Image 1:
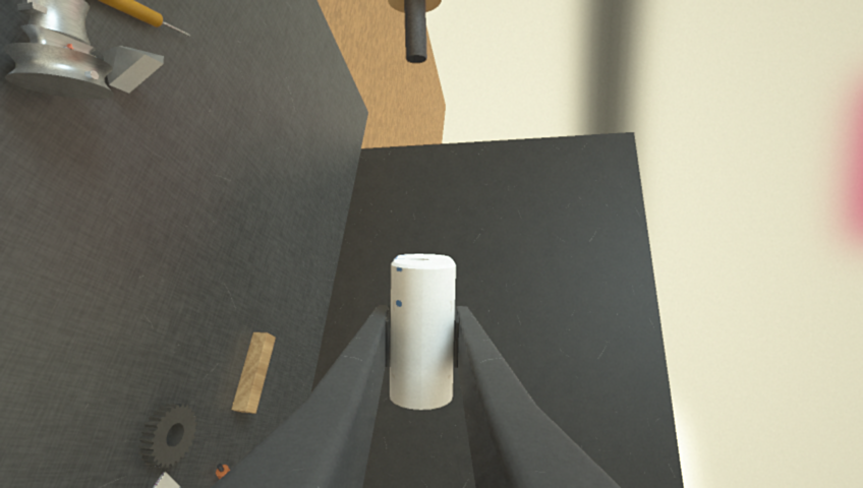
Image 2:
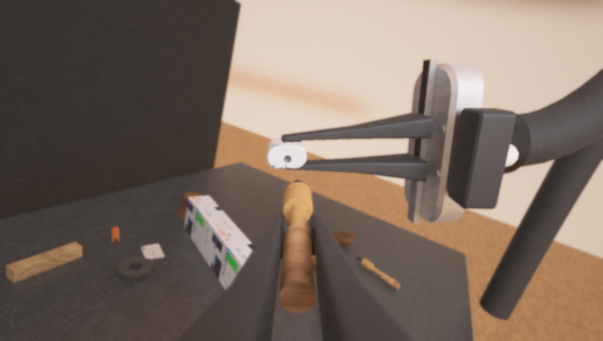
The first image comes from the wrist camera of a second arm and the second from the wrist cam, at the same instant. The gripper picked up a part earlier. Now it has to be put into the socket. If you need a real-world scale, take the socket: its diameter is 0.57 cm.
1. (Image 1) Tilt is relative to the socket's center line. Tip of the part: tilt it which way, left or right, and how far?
2.6° to the left
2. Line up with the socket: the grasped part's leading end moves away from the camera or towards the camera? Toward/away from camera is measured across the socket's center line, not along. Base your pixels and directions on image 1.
Away
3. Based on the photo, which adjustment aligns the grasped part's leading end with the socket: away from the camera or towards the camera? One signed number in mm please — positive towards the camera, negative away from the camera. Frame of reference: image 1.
-3.5
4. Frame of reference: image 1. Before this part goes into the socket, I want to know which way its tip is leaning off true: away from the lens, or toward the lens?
Toward the lens
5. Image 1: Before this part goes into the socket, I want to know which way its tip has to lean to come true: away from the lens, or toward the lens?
Away from the lens
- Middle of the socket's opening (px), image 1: (418, 259)
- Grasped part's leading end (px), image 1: (416, 59)
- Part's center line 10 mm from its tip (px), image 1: (415, 19)
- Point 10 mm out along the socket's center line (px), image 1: (419, 221)
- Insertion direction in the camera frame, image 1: [-0.02, 1.00, 0.08]
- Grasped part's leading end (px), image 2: (297, 184)
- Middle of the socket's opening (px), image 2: (287, 159)
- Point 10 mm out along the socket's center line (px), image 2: (288, 162)
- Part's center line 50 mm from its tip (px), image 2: (297, 230)
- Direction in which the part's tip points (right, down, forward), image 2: [-0.01, -0.32, 0.95]
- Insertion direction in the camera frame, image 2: [-0.08, -0.28, 0.96]
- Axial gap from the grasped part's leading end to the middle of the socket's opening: 50.6 mm
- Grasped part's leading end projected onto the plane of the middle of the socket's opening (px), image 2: (292, 161)
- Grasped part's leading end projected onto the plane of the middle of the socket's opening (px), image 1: (413, 260)
